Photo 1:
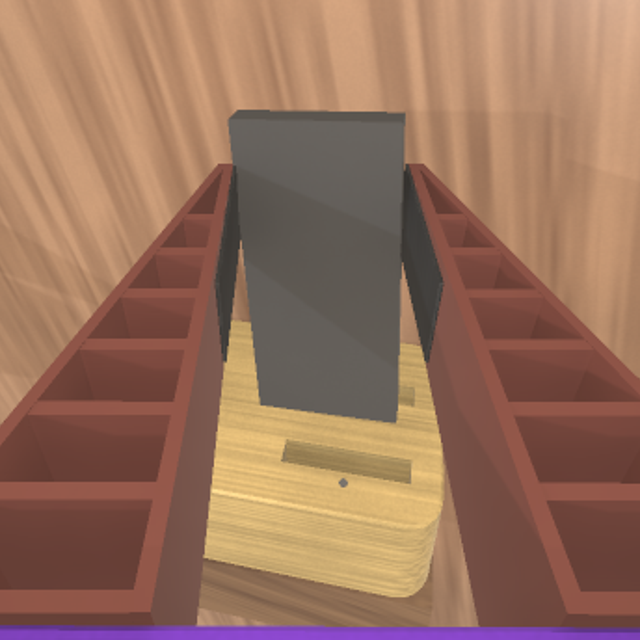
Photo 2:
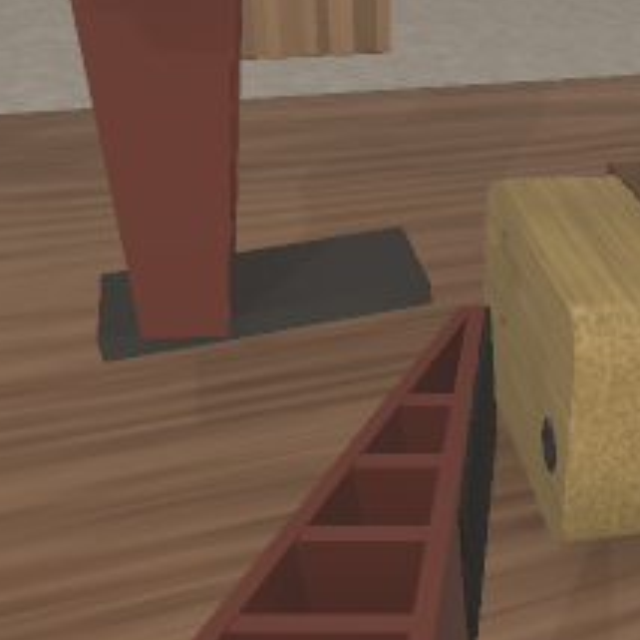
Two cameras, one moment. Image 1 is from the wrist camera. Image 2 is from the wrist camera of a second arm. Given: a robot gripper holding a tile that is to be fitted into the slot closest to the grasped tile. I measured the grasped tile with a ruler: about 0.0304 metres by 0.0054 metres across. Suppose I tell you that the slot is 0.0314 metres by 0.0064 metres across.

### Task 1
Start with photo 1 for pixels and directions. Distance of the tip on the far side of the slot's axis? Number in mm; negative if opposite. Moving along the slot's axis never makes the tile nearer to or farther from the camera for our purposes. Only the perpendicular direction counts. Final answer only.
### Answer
-1.4
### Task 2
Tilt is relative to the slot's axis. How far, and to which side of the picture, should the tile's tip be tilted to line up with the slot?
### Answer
3° to the left
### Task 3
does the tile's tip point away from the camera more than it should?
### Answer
no
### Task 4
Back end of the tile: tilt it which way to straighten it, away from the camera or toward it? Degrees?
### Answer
Toward the camera, 6°
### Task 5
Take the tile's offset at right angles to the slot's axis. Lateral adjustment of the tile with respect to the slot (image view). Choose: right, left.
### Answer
Right
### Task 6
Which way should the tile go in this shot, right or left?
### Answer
It should go right.
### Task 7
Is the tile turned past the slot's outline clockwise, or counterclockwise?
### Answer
clockwise
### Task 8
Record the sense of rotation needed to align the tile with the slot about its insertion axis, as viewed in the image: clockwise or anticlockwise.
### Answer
anticlockwise
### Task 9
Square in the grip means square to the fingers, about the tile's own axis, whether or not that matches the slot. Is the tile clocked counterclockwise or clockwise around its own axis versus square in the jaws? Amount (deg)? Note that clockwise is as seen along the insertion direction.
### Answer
Clockwise, 13°
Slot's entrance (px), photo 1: (346, 460)
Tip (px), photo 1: (328, 405)
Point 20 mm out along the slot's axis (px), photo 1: (349, 407)
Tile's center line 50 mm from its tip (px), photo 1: (319, 207)
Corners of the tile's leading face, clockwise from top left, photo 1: (266, 388), (398, 405), (396, 424), (260, 405)
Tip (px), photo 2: (416, 263)
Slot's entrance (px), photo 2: (505, 258)
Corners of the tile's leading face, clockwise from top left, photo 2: (401, 225), (430, 281), (432, 303), (404, 246)
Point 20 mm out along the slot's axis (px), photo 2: (421, 262)
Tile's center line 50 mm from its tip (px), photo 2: (190, 301)
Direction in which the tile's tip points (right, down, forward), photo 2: [0.94, -0.19, 0.26]
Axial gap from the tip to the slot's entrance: 21.9 mm
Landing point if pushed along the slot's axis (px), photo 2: (509, 258)
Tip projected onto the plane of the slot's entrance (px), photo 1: (327, 464)
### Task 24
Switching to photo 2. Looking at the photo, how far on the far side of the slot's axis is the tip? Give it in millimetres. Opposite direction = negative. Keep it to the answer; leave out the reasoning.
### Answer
-4.9
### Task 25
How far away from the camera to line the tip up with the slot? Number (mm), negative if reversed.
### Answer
4.9
